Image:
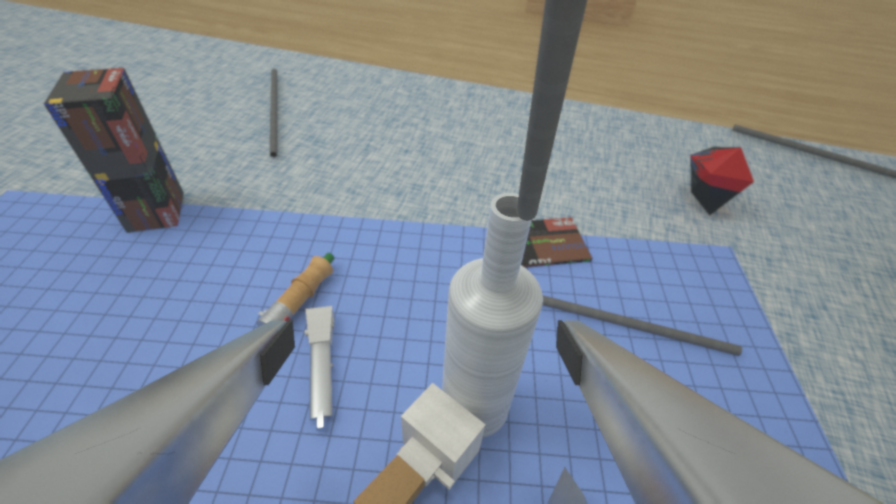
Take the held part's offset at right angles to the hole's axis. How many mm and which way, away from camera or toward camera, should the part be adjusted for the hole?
2.4 mm away from the camera.
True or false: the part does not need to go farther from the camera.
False
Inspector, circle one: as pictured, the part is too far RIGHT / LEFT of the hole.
Right
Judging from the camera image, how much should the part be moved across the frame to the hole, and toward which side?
4.2 mm toward the left
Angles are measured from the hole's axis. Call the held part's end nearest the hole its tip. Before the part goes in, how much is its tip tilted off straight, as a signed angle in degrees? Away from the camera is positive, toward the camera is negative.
+24°
